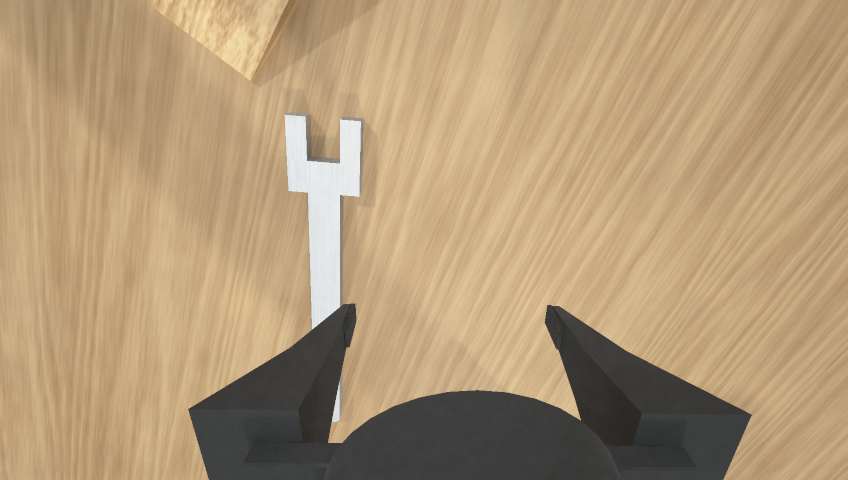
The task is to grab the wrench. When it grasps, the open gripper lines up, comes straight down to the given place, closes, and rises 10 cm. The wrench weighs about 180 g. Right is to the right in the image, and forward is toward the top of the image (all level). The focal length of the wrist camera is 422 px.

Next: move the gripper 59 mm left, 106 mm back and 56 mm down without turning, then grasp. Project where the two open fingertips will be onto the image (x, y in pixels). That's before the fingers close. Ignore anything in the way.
(283, 409) and (400, 410)

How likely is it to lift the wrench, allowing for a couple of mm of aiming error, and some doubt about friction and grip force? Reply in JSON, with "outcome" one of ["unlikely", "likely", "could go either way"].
{"outcome": "could go either way"}

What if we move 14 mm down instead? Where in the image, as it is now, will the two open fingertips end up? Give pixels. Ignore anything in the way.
(361, 291) and (536, 293)

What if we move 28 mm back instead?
(360, 373) and (537, 374)

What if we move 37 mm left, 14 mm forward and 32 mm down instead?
(278, 240) and (442, 241)

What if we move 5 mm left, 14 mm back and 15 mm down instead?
(351, 318) and (519, 320)

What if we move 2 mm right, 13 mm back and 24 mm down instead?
(371, 306) and (532, 307)

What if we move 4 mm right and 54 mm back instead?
(373, 420) and (539, 422)

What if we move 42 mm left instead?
(241, 311) and (430, 313)
